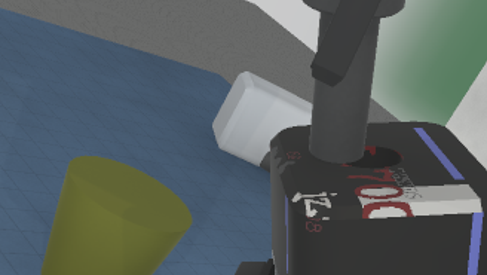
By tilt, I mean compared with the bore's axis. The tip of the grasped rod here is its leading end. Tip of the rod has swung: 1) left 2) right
1
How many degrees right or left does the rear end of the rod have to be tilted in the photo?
5° left.
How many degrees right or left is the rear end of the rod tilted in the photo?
5° right.
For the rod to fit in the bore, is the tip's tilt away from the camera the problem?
Yes
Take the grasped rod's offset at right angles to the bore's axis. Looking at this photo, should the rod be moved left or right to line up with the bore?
It should be moved right.
